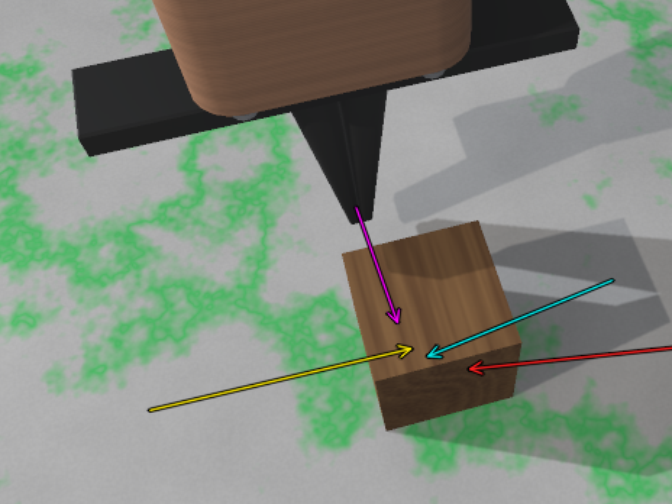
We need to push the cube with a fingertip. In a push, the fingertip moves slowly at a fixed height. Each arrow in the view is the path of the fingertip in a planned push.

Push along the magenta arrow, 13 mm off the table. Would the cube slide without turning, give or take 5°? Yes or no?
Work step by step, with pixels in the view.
The push goes from (356, 207) to (397, 322).
In the view, it goes mostly down.
The center of mass is at (431, 328).
The push's line passes left of the center of mass.
Pushing down, left of the center of mass, turns it counterclockwise.
Answer: No
